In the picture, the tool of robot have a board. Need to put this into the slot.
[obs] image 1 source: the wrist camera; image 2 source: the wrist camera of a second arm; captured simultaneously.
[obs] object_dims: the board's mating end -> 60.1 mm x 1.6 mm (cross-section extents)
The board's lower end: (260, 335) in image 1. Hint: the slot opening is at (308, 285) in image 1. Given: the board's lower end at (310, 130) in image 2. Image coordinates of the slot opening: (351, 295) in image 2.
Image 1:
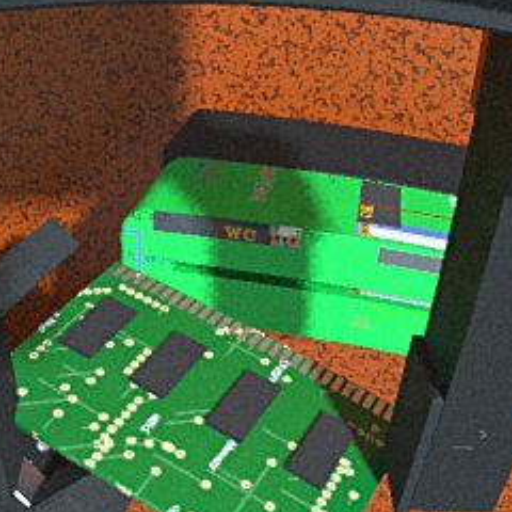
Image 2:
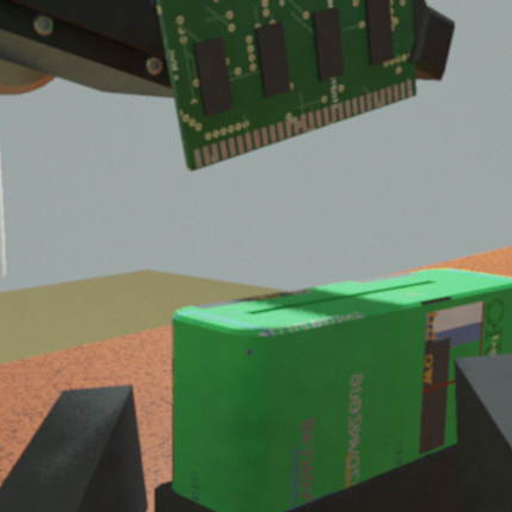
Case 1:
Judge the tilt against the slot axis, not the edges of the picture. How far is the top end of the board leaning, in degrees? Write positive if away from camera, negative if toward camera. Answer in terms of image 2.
-17°

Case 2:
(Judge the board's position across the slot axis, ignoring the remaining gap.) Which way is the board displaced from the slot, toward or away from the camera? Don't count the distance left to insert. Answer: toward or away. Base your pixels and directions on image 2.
away

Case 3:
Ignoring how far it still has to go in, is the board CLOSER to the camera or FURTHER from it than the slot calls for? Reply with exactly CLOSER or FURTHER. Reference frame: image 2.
FURTHER

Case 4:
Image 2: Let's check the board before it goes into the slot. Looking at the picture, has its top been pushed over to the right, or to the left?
Left

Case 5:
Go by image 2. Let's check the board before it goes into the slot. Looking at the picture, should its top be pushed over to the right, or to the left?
Right

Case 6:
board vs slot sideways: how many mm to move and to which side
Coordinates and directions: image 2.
10.0 mm, right

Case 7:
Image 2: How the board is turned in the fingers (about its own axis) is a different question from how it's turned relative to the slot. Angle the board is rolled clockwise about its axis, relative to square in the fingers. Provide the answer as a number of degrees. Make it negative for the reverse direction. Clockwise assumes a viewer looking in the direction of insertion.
8

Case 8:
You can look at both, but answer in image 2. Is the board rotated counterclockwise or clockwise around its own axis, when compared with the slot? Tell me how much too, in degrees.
10 degrees clockwise

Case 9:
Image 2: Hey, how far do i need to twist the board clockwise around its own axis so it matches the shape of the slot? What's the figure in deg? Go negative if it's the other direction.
-10
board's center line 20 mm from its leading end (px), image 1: (201, 404)
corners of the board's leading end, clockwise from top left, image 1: (122, 262), (410, 414), (407, 420), (122, 268)
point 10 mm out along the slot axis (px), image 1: (303, 308)
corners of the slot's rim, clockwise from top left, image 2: (243, 312), (429, 280), (438, 282), (253, 314)
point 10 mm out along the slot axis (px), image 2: (353, 249)
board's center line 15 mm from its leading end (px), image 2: (302, 59)
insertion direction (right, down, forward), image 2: [-0.03, 0.98, 0.18]
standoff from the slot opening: 35.0 mm
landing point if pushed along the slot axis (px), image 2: (305, 292)
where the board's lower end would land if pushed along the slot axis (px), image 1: (287, 247)

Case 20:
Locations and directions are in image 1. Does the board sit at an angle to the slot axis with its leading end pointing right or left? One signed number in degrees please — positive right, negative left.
17

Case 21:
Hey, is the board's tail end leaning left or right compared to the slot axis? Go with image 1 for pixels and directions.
left
